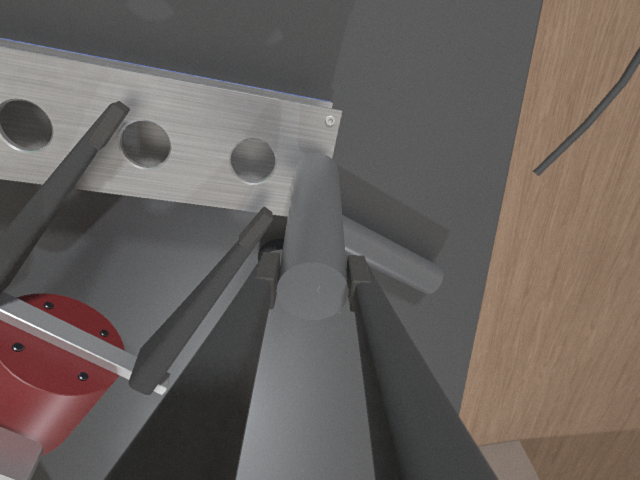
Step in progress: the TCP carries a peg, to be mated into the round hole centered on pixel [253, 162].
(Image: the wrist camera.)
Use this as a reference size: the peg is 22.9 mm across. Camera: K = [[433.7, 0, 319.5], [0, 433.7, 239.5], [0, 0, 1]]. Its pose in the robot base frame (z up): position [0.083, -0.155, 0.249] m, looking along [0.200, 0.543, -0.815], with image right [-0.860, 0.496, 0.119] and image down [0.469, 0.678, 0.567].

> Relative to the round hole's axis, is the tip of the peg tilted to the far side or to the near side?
Near side
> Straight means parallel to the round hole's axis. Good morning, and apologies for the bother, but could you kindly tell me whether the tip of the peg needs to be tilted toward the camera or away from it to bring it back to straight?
Away
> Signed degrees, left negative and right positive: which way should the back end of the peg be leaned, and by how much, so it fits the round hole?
+10°
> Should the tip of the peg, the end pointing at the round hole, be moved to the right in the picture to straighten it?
No
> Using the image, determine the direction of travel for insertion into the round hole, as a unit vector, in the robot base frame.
[0.11, 0.12, -0.99]
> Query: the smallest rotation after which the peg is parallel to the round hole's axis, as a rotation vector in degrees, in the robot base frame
[-1, -10, -1]
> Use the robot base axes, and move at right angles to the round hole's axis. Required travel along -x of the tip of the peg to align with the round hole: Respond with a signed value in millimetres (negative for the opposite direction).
-24.7
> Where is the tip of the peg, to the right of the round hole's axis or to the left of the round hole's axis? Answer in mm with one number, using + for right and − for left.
30.0
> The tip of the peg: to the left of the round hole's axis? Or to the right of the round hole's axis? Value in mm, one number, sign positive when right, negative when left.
30.0
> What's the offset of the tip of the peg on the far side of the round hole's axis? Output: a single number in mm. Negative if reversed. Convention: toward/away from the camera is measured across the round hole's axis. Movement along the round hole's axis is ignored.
12.7
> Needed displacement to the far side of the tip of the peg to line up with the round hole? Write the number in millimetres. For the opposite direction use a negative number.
-12.7
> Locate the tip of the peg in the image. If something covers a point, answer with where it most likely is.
(316, 174)
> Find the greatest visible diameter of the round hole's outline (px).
45 px
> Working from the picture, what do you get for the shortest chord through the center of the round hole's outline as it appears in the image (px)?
43 px
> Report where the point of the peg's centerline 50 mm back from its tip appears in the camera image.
(315, 218)
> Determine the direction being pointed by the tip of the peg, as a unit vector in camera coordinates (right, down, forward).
[0.01, -0.50, 0.86]
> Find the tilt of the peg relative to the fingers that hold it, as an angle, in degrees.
11°
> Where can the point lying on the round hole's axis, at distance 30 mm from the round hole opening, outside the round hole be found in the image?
(254, 179)
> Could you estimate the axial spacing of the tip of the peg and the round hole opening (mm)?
8.7 mm
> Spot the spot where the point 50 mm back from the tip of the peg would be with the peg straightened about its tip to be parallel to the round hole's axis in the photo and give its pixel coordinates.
(334, 209)
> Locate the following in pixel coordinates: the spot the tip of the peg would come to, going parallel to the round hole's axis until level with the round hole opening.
(314, 169)
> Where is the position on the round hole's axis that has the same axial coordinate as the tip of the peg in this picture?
(253, 166)
